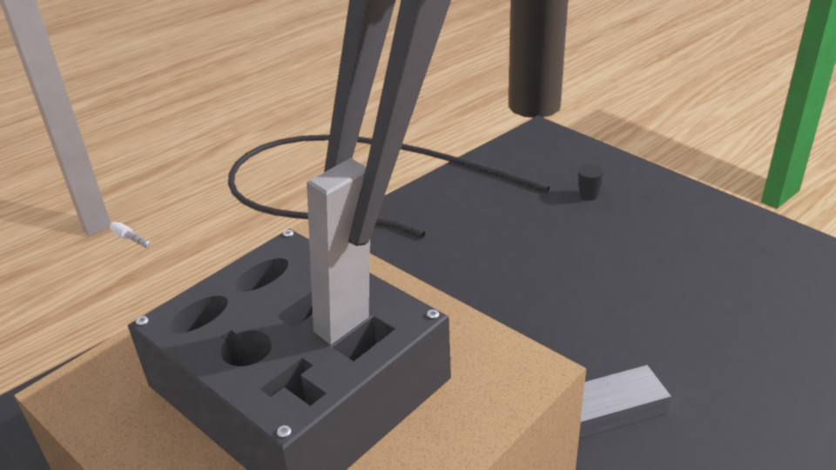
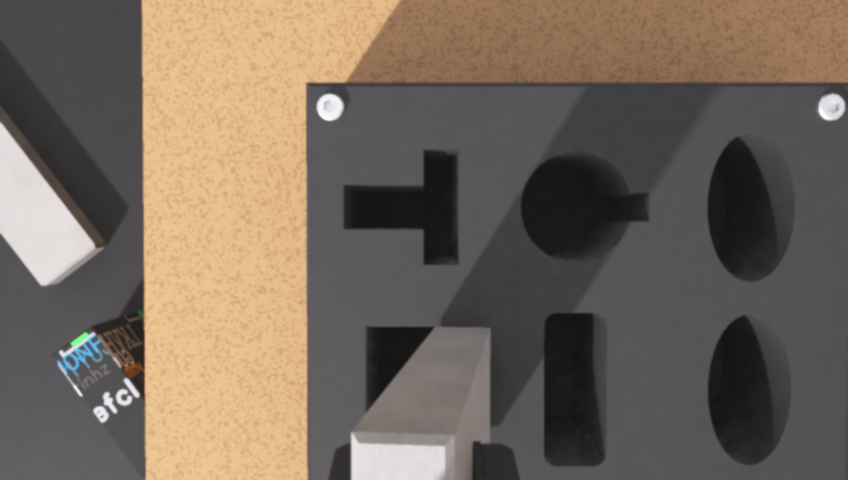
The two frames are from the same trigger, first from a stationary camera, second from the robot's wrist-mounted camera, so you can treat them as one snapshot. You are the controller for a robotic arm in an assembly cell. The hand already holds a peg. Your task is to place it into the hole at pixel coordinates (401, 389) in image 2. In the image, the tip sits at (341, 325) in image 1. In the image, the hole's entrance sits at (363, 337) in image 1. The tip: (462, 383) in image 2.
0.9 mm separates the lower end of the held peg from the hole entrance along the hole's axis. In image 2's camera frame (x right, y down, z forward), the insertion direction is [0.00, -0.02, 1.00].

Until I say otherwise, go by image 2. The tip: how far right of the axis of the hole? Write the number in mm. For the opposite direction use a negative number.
13.4
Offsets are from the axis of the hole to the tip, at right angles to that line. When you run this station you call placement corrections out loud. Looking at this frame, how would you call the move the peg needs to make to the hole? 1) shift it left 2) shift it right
1
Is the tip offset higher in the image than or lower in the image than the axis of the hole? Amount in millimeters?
Higher, 1.5 mm
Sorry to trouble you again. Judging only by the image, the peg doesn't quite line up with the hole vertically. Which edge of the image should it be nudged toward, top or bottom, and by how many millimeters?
Bottom, 1.5 mm
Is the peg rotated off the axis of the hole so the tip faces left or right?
Right
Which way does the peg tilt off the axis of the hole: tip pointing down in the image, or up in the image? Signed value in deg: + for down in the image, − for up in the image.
-1
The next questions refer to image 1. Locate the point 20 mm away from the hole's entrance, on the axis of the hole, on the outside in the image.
(359, 305)
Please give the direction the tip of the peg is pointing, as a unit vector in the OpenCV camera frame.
[-0.05, 0.76, 0.64]
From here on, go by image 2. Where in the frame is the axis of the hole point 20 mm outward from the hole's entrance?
(398, 410)
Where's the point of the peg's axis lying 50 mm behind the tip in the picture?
(438, 448)
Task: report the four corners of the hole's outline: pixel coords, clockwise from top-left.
(367, 326), (434, 326), (434, 452), (367, 452)
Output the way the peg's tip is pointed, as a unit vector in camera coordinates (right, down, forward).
[0.12, -0.04, 0.99]
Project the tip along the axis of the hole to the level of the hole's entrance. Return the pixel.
(462, 382)
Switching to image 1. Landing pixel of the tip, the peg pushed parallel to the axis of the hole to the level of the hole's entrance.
(341, 327)
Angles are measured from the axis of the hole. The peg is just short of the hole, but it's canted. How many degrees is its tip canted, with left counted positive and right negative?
+5°
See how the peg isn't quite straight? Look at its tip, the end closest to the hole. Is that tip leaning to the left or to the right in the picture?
Left
